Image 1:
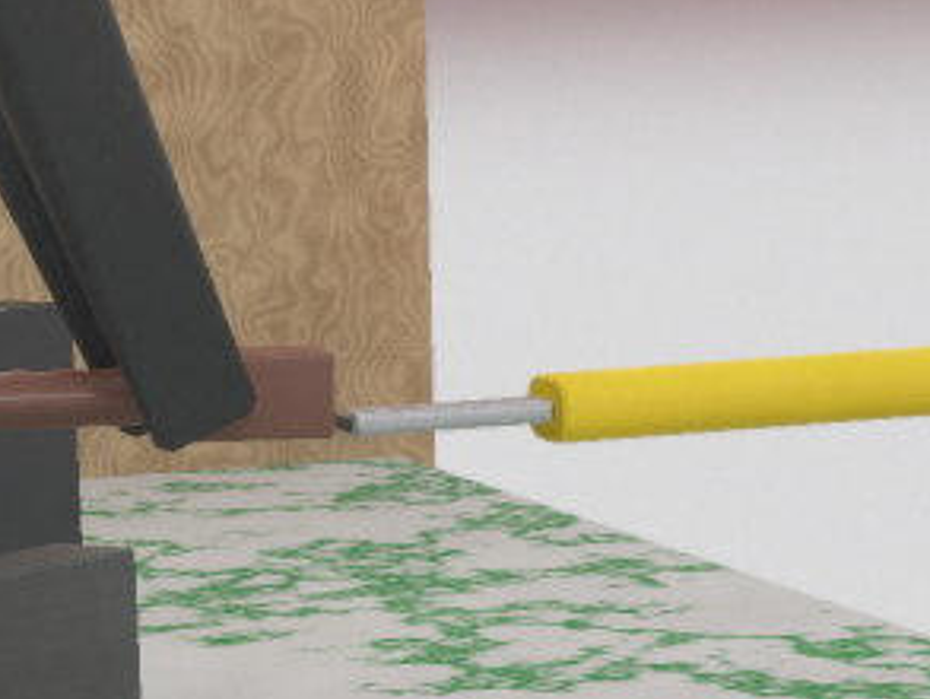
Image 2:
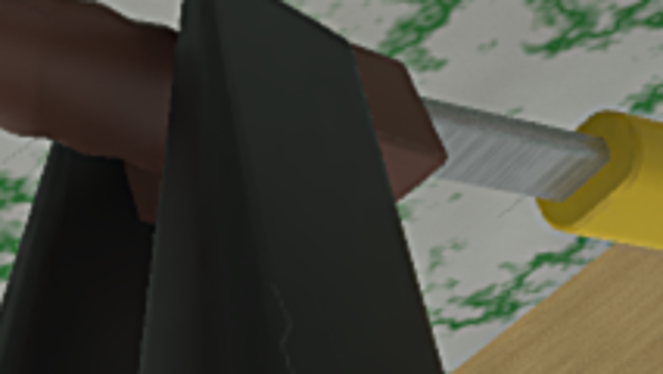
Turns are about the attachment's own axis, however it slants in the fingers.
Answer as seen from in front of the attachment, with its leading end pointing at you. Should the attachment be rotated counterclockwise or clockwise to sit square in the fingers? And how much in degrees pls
0°
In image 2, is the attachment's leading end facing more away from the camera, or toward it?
Away
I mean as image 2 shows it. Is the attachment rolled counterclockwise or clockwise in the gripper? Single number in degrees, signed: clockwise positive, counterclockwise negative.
0
